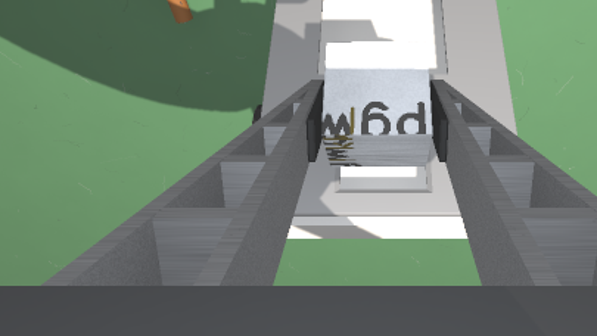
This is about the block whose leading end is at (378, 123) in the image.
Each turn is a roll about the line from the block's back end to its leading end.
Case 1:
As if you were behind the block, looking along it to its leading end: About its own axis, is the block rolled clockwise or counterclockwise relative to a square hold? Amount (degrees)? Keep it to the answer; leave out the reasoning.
0°
